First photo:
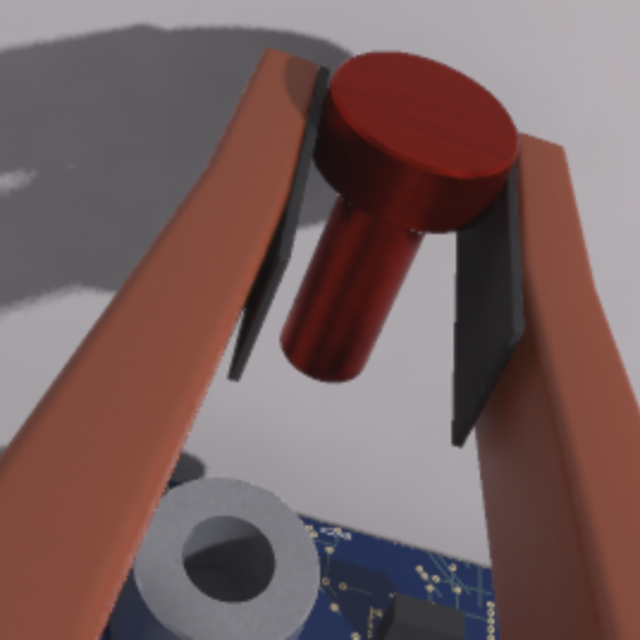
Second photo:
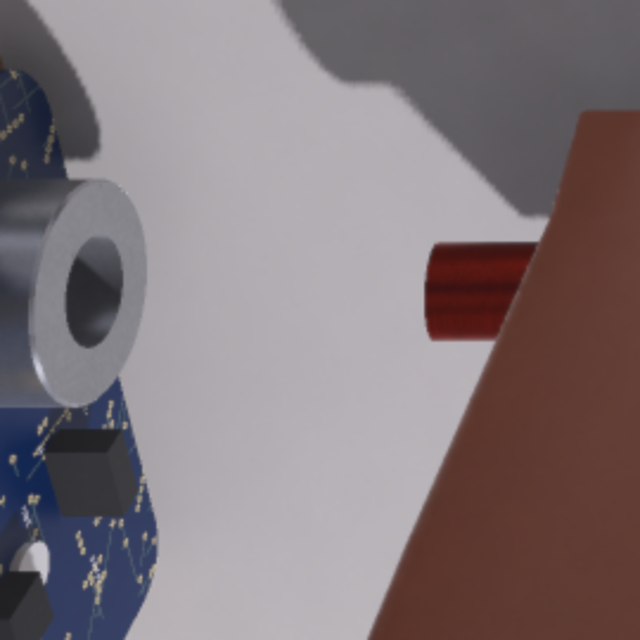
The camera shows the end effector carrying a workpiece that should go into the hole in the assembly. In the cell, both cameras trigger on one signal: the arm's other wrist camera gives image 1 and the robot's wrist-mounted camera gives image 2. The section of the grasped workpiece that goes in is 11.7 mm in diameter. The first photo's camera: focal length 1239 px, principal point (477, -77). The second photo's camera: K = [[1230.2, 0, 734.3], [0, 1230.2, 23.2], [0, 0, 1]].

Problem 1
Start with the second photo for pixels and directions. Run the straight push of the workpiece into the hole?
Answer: Yes. It's lined up and straight, so guide it straight in.
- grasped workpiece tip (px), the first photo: (323, 347)
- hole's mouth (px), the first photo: (229, 557)
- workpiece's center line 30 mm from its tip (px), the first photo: (404, 163)
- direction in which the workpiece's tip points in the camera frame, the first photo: [-0.36, 0.85, 0.38]
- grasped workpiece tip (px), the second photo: (436, 291)
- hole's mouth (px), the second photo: (95, 290)
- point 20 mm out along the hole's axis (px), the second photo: (261, 290)
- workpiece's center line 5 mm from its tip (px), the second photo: (477, 291)
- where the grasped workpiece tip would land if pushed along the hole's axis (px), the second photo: (95, 291)
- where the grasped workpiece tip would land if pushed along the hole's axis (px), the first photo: (229, 558)
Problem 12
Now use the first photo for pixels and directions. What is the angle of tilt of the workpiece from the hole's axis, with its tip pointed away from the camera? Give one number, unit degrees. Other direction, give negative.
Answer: 0
